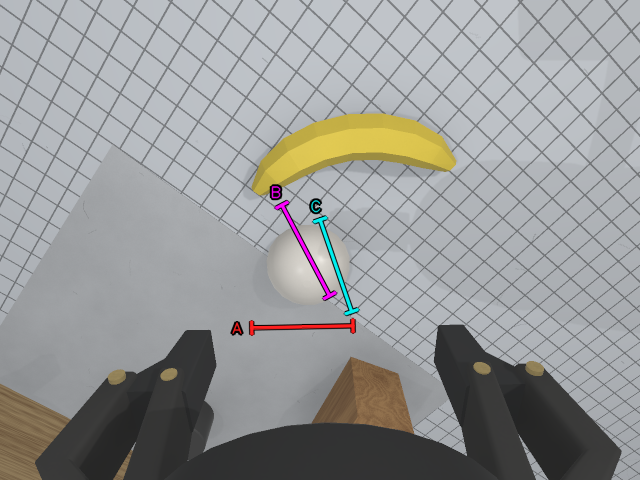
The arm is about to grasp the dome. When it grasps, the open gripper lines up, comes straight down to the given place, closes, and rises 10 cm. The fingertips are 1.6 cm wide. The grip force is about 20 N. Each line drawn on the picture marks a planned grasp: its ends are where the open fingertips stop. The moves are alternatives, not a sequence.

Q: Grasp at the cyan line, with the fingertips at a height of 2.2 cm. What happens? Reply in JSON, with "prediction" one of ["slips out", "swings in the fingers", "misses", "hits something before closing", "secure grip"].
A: {"prediction": "slips out"}

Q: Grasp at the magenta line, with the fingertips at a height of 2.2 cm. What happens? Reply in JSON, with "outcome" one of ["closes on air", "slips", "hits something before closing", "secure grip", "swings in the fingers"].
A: {"outcome": "hits something before closing"}

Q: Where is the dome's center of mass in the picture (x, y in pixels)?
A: [307, 270]
